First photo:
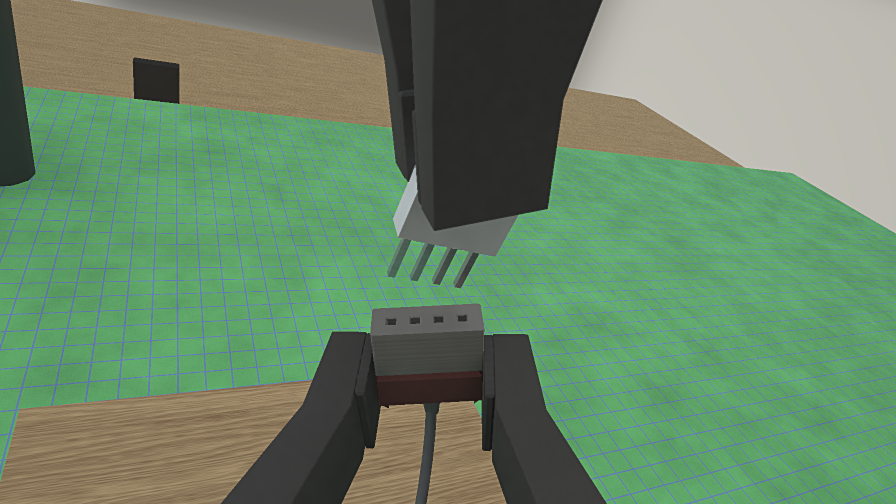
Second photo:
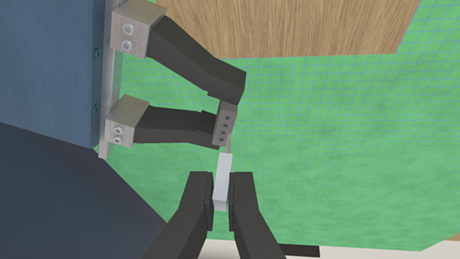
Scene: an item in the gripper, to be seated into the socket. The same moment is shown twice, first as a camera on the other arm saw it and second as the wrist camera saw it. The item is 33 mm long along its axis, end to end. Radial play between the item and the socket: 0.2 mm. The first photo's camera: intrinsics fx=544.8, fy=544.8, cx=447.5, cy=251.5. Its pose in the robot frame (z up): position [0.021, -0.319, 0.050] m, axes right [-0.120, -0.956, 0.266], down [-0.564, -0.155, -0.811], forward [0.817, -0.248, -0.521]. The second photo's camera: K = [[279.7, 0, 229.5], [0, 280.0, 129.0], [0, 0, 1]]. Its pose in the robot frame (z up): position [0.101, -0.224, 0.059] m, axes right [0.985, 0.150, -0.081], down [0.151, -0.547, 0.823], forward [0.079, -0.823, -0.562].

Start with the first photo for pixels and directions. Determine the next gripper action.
Tilt the item's tail end 24° left, pivoting on its tip. Roll it 11° clockwise, as seen from its tail end. Shift the item 3.0 mm to the near side. Then push it straight in.
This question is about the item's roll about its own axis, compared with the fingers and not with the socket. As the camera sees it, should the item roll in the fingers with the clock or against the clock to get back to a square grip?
against the clock
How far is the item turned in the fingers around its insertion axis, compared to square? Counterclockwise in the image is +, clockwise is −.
-2°
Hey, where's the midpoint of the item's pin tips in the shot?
(424, 280)
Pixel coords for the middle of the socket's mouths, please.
(427, 319)
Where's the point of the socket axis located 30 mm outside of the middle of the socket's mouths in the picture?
(420, 196)
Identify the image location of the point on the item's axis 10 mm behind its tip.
(442, 243)
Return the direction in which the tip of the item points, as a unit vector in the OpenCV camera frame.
[-0.38, 0.77, 0.51]
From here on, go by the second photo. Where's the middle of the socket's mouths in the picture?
(224, 129)
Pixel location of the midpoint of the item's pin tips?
(229, 140)
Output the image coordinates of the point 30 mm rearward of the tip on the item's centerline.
(220, 199)
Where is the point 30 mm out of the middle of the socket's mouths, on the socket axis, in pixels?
(220, 172)
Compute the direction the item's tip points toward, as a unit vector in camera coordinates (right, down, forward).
[0.13, -0.88, 0.46]
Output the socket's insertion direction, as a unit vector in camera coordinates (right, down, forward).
[0.03, -0.63, 0.77]
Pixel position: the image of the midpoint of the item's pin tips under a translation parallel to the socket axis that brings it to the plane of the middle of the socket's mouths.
(229, 130)
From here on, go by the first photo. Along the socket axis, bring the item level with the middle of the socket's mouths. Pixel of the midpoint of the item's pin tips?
(426, 309)
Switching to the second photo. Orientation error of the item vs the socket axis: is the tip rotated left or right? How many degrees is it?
right, 4°
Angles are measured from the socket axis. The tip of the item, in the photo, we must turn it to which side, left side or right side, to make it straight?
left
